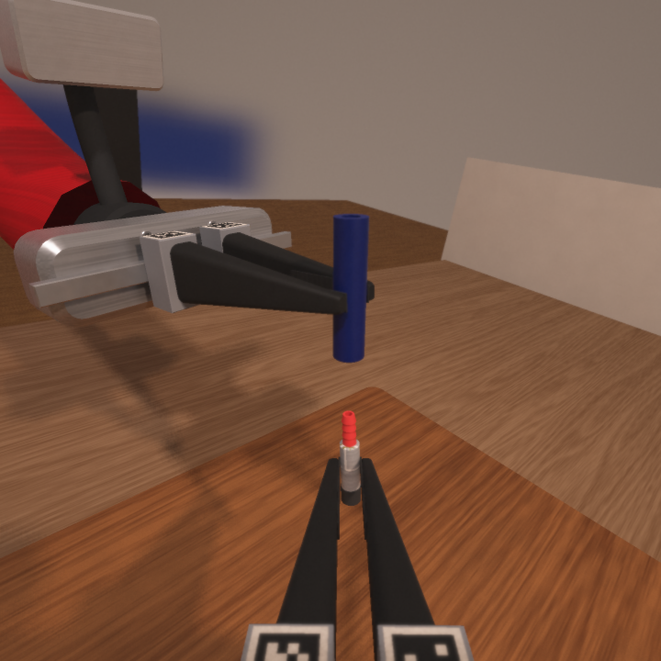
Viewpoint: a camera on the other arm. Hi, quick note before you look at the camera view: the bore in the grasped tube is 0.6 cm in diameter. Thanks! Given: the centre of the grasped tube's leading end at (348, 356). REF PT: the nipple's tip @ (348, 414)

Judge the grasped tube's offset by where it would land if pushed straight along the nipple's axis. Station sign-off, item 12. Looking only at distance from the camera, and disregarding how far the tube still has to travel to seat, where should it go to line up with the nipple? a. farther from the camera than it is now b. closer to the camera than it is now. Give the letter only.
a
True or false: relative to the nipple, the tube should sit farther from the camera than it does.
True
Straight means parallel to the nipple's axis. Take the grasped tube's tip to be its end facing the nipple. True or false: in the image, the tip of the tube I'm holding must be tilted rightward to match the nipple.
True
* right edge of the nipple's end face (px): (354, 413)
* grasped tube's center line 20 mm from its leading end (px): (349, 302)
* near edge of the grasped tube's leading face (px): (348, 363)
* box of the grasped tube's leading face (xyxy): [332, 349, 364, 363]
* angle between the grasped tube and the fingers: 92°
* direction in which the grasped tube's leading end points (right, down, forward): [0.00, 0.92, 0.39]
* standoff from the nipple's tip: 24.8 mm
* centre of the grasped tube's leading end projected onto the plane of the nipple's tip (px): (350, 415)
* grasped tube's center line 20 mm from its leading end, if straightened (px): (347, 302)
